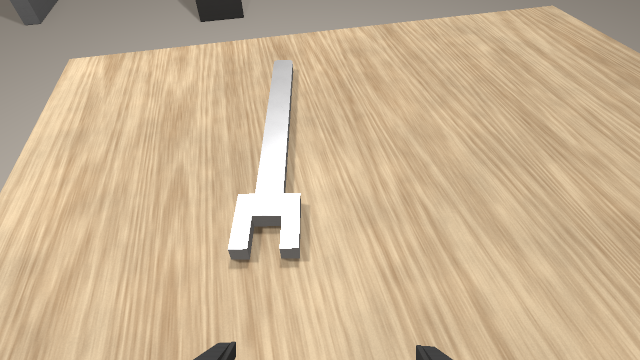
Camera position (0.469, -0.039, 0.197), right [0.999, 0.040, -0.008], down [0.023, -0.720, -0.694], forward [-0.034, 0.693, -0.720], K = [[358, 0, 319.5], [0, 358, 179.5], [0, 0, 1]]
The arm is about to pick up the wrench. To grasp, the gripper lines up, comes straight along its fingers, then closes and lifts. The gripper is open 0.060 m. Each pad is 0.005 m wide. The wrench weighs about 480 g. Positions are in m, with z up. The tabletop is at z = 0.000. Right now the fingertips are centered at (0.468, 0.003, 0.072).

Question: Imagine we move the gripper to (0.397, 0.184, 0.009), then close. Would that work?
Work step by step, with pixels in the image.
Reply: Open fingertips: (208, 141) and (281, 141)
Their height above the table: 0.009 m
Way in: a finger hits the wrench at (282, 143).
Answer: No.

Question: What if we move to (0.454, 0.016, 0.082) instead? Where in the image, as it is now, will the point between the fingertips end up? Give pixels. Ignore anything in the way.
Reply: (286, 299)

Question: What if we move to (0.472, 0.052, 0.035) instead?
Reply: (337, 274)

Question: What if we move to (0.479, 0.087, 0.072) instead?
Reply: (353, 173)

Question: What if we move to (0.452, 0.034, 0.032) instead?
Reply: (293, 310)

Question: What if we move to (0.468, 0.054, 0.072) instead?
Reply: (329, 226)

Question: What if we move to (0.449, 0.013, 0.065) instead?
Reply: (275, 327)
